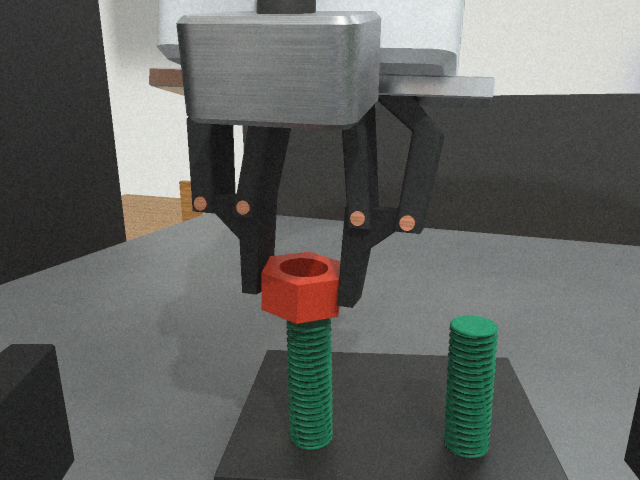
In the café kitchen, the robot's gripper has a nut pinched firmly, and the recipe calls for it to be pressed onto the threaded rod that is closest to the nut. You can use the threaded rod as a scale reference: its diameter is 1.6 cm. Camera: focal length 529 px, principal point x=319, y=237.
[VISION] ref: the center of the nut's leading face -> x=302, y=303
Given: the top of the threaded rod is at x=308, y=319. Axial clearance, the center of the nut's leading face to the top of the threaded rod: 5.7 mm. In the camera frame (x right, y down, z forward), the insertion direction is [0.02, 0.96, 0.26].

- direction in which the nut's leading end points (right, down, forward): [-0.05, 0.94, 0.33]
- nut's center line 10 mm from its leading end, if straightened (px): x=301, y=276
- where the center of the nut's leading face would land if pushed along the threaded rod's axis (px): x=302, y=319
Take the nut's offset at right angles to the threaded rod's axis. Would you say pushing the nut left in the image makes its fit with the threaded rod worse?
Yes
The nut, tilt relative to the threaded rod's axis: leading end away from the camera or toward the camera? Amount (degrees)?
4 deg away
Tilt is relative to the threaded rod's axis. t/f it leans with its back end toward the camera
true
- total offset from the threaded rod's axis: 2 mm
